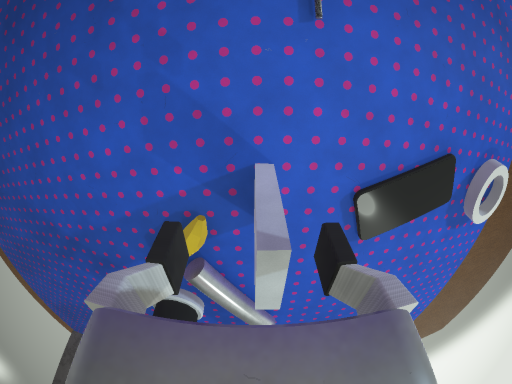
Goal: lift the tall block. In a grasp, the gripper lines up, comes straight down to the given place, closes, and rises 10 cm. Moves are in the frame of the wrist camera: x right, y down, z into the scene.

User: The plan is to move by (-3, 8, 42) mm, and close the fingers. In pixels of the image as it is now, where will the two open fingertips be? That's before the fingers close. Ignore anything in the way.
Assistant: (201, 238) and (295, 239)

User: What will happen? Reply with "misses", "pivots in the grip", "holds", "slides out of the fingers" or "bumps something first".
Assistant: holds

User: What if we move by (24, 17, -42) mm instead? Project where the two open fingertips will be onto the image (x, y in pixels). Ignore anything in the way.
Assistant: (222, 321) and (403, 301)

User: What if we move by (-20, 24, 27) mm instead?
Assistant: (172, 264) and (273, 268)
